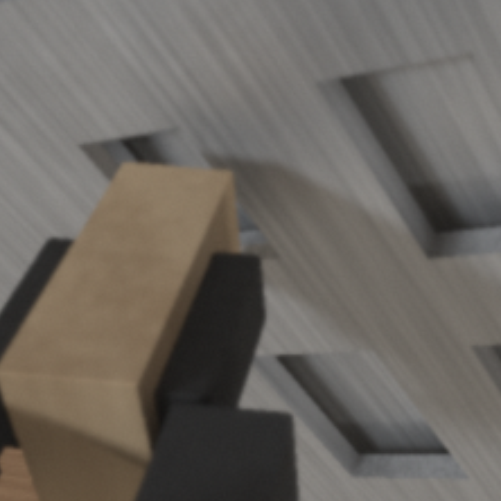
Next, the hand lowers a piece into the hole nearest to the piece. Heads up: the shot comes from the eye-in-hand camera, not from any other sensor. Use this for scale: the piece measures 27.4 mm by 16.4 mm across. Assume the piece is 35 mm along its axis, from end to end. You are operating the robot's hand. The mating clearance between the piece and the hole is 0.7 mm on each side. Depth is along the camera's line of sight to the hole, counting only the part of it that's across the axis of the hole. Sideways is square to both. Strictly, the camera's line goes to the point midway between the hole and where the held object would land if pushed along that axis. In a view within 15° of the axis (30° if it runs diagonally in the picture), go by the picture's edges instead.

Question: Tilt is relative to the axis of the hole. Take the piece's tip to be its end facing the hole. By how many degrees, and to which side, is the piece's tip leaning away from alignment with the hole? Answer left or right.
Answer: 4 degrees, left
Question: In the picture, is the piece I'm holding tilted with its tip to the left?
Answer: Yes
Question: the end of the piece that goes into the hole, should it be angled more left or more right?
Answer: right
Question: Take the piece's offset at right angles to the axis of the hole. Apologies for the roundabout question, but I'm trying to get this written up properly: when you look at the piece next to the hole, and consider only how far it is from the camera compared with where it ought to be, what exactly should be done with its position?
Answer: Move it farther from the camera
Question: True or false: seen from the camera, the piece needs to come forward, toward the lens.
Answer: False
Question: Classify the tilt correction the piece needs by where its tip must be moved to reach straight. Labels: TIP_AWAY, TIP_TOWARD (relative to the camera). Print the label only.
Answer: TIP_TOWARD
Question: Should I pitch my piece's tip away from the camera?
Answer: No.
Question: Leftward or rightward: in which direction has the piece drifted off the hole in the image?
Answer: Rightward
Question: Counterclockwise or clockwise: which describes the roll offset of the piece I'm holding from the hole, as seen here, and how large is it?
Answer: Clockwise, 25°.
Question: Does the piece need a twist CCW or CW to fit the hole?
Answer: It needs a 25° twist CCW.
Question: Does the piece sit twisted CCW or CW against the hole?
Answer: It sits twisted 25° CW.
